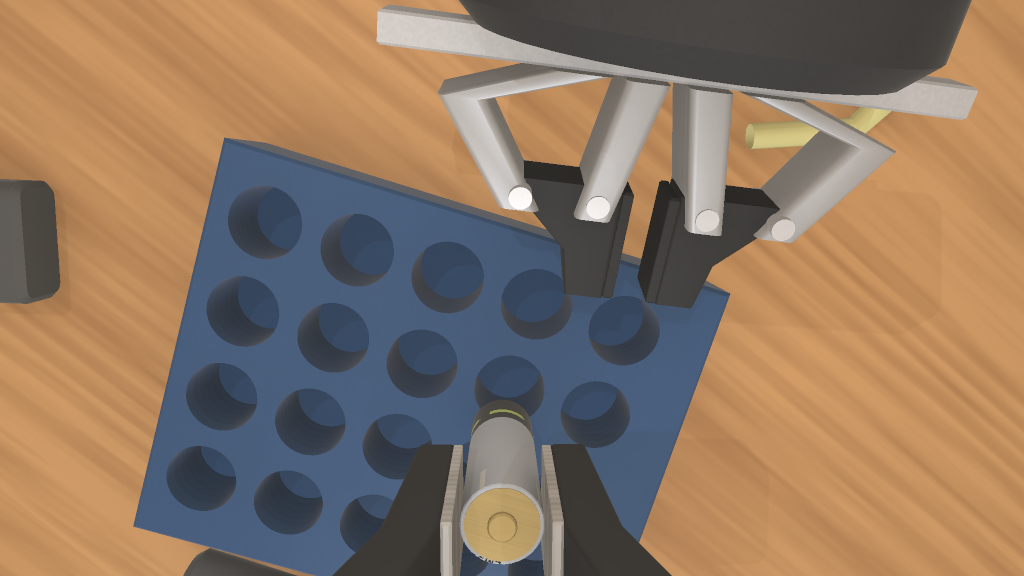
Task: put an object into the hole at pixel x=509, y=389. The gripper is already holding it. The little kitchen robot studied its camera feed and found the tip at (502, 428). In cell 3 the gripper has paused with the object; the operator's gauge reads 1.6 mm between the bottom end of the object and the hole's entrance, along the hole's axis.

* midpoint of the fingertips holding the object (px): (502, 492)
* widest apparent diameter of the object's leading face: 59 px
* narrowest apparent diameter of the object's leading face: 57 px
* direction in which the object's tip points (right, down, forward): [-0.02, -0.12, 0.99]
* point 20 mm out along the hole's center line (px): (510, 419)
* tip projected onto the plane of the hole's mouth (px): (502, 425)
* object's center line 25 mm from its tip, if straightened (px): (501, 473)
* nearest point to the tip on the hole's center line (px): (509, 391)

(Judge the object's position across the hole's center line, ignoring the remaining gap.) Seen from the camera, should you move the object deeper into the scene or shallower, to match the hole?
Shallower

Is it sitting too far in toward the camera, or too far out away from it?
Too far out away from it

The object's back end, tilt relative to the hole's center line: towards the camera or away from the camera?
towards

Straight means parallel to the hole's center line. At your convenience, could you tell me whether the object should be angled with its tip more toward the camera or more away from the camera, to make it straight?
Toward

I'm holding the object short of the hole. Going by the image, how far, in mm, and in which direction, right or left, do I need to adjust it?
1.9 mm, right
